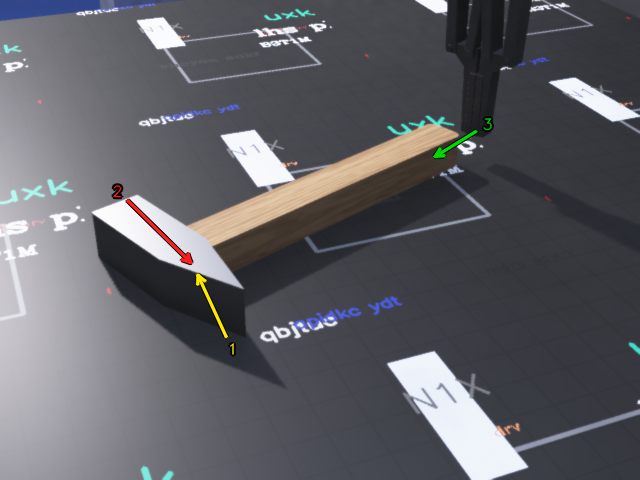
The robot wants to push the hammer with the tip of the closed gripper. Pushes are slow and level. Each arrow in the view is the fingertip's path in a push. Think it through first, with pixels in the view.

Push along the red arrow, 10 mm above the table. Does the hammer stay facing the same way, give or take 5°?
Center of mass: (185, 250)
Path: (127, 200) to (190, 262)
The line of the push goes through the center of mass.
That leaves almost no lever to turn it.
Answer: Yes
